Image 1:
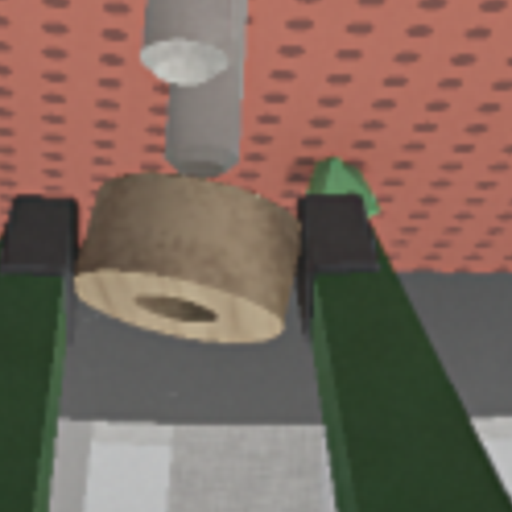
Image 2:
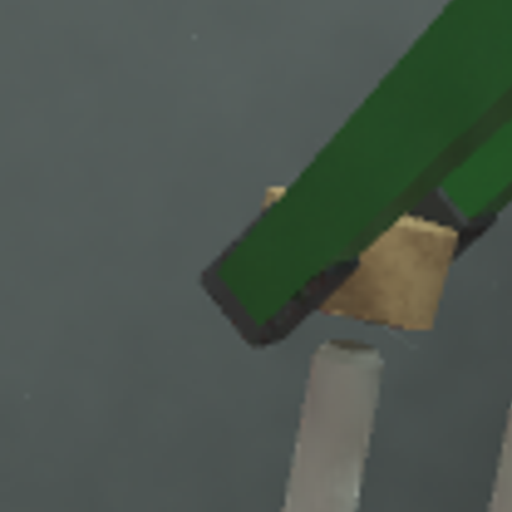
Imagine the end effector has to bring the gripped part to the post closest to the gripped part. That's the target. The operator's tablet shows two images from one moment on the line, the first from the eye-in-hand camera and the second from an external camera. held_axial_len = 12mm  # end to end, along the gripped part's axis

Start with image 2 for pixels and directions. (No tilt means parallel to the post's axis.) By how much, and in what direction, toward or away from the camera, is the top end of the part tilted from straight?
8° away from the camera

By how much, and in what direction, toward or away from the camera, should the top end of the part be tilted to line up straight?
8° toward the camera

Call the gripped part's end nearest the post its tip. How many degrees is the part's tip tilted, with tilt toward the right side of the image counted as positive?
-4°

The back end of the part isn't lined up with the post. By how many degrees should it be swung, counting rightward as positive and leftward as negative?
-4°

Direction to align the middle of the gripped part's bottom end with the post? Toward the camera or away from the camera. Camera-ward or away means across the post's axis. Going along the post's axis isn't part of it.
toward

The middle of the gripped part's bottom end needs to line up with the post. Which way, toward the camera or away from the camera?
toward

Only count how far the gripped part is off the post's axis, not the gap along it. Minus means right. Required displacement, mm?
-3 mm

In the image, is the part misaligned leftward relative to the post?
Yes

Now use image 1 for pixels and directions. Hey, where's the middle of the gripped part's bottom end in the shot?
[200, 213]

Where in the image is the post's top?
[200, 169]

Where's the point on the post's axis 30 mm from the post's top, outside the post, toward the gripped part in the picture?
[180, 433]

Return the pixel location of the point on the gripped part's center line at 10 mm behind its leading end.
[179, 295]

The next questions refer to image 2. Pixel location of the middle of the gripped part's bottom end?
[336, 306]

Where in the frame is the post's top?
[351, 345]

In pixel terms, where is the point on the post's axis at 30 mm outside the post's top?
[400, 97]

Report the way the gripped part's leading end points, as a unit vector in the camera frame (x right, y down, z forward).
[-0.21, 0.96, 0.20]

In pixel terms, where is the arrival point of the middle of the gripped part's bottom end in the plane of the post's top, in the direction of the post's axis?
[329, 340]

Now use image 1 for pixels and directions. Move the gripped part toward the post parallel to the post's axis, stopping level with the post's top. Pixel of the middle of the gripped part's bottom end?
[202, 178]

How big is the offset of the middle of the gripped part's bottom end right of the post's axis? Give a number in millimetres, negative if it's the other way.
0

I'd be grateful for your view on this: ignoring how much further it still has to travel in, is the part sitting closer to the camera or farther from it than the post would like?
farther

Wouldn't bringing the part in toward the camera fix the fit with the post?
Yes

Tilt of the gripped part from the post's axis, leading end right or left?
right

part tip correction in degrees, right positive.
-9
